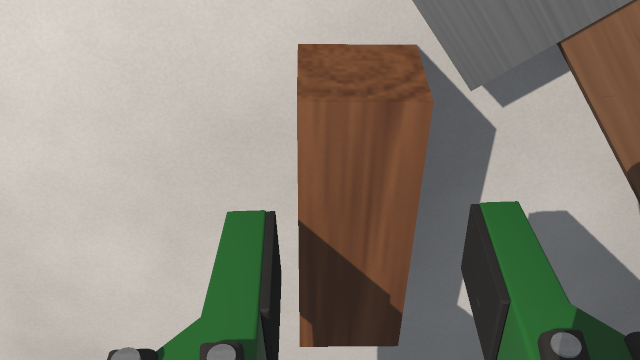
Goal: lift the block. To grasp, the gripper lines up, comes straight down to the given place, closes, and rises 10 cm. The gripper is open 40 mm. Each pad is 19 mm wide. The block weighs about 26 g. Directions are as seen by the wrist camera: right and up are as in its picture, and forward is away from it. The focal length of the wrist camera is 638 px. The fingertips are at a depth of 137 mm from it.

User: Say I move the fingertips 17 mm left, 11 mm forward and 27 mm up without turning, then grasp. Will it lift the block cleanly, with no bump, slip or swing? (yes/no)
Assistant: no

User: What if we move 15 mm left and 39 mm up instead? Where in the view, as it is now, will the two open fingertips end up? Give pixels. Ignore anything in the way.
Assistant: (208, 59) and (394, 52)

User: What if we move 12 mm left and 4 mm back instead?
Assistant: (218, 244) and (410, 238)

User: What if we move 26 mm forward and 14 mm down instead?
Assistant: (285, 287) and (441, 282)
